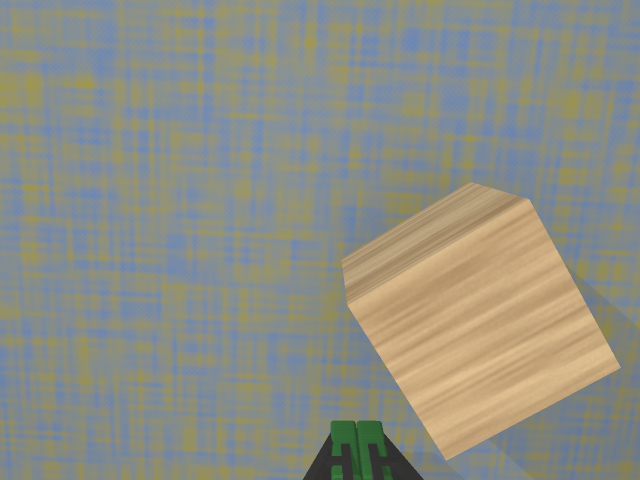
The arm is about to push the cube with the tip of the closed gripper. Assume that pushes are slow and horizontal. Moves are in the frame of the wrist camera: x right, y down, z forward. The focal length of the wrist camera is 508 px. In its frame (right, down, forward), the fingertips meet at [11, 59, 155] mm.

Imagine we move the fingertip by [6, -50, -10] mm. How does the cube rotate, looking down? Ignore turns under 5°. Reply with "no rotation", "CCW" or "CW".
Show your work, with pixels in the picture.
The push goes from [355, 432] to [378, 269].
In the picture, it goes mostly up.
The center of mass is at [459, 304]. Projected to the push's height, it's at [449, 292].
The push's line passes left of the center of mass.
Pushing up, left of the center of mass, turns it clockwise.
Answer: CW
